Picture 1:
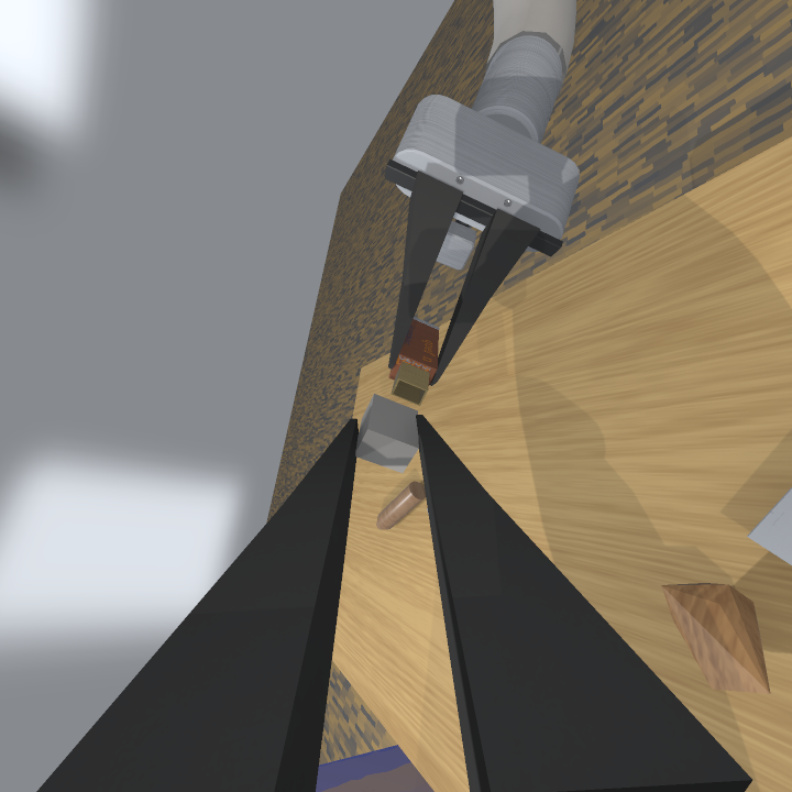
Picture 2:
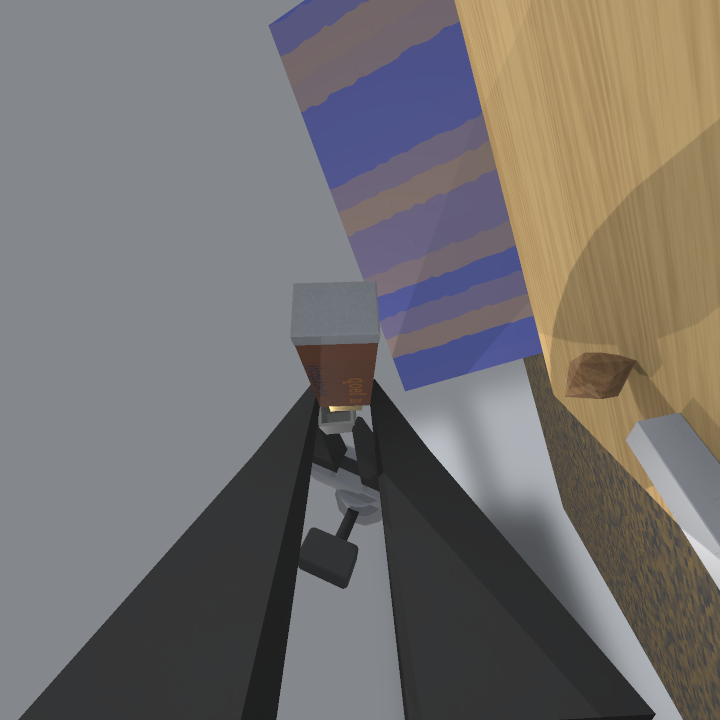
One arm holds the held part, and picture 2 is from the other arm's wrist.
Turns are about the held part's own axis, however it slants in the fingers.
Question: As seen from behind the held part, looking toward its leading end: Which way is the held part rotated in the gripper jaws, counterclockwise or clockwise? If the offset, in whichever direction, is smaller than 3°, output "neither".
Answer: clockwise
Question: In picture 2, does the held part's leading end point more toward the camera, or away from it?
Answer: toward
